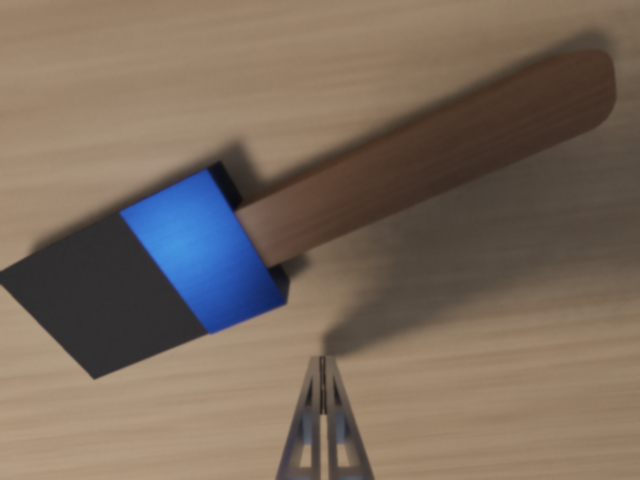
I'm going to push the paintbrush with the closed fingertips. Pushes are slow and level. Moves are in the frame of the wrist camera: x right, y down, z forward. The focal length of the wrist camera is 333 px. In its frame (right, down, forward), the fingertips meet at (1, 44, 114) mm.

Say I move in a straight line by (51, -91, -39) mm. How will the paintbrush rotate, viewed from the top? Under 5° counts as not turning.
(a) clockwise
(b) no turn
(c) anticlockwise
c
